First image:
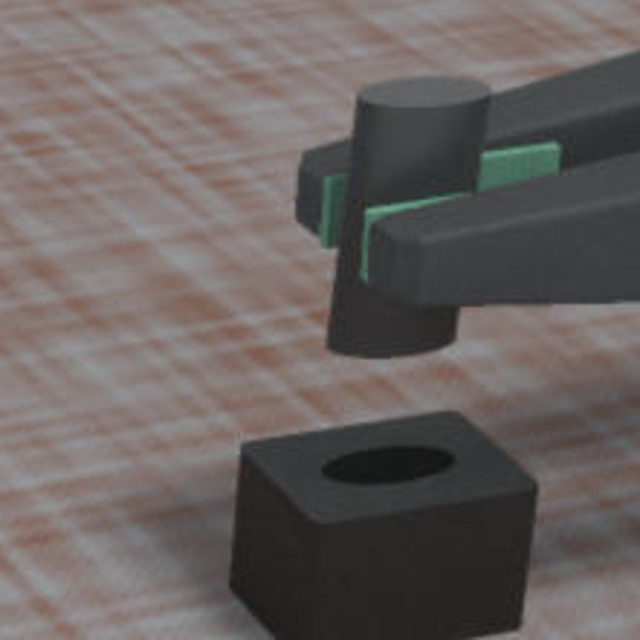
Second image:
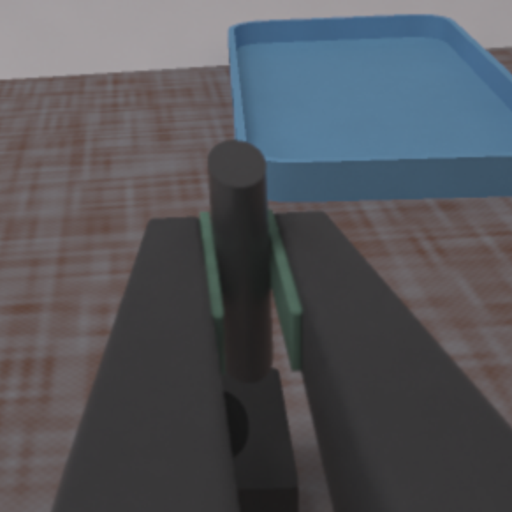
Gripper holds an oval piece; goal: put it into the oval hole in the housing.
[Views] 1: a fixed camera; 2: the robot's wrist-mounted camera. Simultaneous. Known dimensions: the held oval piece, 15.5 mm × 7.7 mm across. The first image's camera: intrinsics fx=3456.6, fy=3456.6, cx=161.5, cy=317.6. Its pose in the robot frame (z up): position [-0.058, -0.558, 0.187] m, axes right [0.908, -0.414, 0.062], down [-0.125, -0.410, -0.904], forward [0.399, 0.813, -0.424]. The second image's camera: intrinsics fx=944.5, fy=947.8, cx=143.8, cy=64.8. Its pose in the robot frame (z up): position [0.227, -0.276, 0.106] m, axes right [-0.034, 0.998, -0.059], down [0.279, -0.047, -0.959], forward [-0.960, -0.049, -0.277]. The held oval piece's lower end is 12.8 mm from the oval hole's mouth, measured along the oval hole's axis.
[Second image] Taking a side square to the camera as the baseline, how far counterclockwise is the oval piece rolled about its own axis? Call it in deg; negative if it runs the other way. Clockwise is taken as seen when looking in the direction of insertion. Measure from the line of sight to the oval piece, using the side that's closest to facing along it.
4

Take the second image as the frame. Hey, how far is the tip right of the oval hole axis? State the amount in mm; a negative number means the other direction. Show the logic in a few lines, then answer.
Tip at (245,349), oval hole at (221,423)
Gap along the axis ≈ 12.8 mm
Pushed straight in, it lands at (248,427)
Its miss has a component of 26.3 px right
Scale that way ≈ 6.91 px/mm
Offset = 26.3 / 6.91 = 3.8 mm
=> 3.8

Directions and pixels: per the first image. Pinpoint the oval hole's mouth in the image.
(388,465)

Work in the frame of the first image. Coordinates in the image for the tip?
(391,341)

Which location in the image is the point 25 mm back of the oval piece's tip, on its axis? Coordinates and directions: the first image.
(420,123)

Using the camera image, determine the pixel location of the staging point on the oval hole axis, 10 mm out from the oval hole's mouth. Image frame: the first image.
(397,381)

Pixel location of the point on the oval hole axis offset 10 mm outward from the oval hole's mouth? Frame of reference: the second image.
(219,363)

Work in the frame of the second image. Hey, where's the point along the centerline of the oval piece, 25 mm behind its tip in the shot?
(237,186)

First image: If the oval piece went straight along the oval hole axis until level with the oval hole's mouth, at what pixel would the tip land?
(380,448)

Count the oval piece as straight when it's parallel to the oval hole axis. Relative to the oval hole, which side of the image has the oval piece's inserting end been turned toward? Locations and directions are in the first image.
Left

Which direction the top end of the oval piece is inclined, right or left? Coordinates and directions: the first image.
It is inclined to the right.
